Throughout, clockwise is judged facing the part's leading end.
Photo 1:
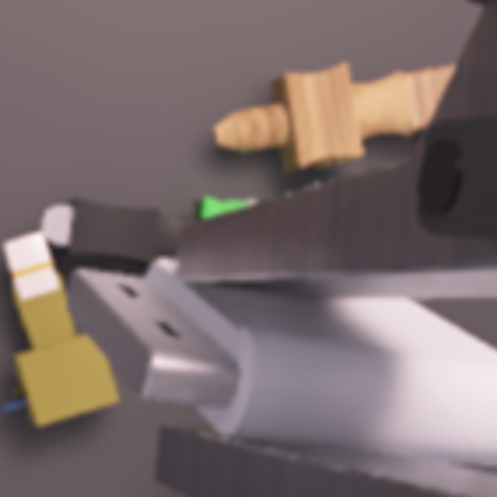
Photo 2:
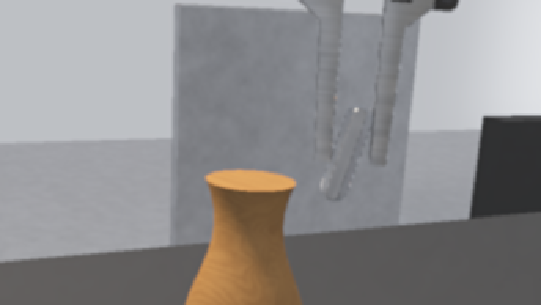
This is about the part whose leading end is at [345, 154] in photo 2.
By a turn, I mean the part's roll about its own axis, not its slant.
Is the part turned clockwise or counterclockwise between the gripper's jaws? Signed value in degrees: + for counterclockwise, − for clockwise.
-14.7

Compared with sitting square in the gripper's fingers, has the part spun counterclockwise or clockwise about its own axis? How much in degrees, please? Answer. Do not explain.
clockwise, 14.7 deg
